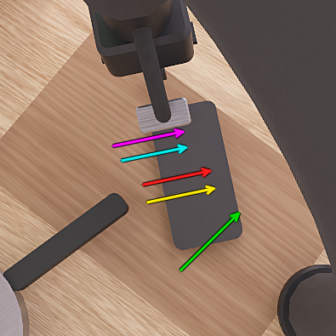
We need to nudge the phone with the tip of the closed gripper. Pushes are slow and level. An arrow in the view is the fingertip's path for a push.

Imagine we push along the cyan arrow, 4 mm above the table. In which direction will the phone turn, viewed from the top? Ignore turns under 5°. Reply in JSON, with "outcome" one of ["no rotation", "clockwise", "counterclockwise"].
{"outcome": "clockwise"}
